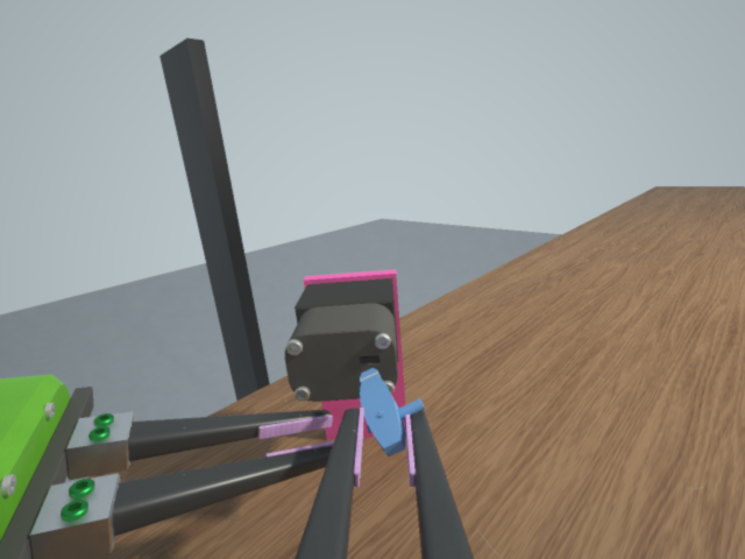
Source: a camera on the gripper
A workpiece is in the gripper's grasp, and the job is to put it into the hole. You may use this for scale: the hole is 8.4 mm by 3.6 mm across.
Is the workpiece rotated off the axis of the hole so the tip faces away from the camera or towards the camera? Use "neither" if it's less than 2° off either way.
Towards

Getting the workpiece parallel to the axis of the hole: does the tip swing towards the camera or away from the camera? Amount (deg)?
Away, 7°

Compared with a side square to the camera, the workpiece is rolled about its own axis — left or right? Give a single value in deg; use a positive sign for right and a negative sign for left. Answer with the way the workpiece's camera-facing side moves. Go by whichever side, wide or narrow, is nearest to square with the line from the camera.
-7

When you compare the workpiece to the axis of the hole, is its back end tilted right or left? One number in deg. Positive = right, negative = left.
16

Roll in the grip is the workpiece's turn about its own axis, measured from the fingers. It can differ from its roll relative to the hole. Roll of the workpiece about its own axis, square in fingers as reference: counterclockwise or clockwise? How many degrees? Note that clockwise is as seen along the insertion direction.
Counterclockwise, 20°

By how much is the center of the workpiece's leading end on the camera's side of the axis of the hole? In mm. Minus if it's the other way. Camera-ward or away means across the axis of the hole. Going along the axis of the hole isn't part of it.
1.7

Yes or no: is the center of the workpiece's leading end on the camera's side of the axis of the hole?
Yes

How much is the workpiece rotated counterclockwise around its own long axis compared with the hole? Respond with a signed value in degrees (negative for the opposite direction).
17
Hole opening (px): [369, 360]
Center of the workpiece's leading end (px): [368, 372]
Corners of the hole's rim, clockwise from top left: [359, 357], [379, 355], [379, 363], [360, 364]
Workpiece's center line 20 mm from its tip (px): [380, 407]
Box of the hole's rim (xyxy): [359, 355, 379, 364]
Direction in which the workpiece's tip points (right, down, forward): [-0.26, -0.43, 0.86]
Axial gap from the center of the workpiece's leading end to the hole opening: 12.4 mm
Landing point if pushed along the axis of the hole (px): [369, 356]
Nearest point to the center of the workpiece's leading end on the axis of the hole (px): [368, 375]
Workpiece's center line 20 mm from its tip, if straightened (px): [365, 402]
